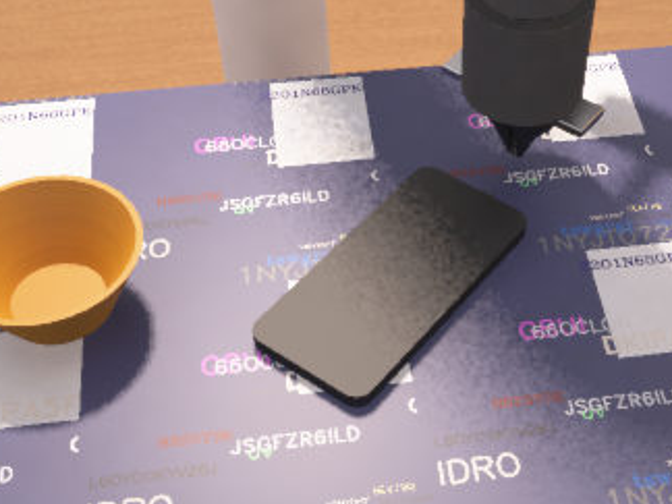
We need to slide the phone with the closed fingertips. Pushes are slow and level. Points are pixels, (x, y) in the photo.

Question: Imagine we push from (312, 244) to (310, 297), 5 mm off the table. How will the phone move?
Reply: It slides, and turns counterclockwise by about 10° (seen from above).
